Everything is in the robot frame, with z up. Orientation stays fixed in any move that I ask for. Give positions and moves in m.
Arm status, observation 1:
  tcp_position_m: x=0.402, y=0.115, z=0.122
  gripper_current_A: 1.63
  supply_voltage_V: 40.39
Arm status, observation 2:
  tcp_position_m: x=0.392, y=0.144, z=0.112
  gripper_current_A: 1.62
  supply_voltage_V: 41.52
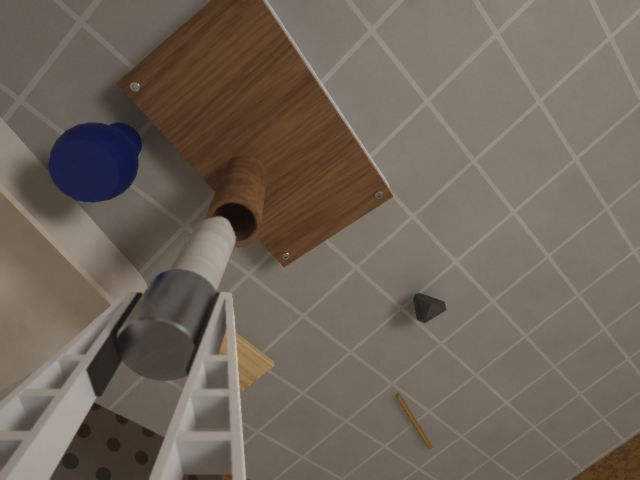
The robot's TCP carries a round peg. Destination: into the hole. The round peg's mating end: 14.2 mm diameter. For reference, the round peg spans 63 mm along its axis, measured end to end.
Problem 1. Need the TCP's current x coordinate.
0.392
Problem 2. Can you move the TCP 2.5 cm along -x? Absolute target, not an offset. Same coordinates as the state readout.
x=0.367, y=0.144, z=0.112
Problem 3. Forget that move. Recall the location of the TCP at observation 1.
x=0.402, y=0.115, z=0.122
